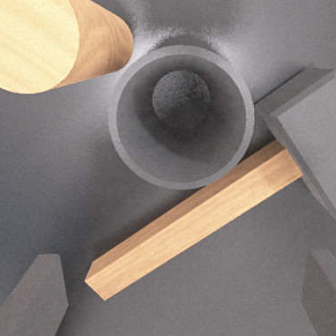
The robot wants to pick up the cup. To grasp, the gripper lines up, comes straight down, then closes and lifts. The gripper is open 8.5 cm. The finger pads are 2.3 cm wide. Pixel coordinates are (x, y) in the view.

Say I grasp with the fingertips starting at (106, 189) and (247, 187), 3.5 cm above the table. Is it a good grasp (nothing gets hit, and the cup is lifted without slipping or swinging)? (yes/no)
no
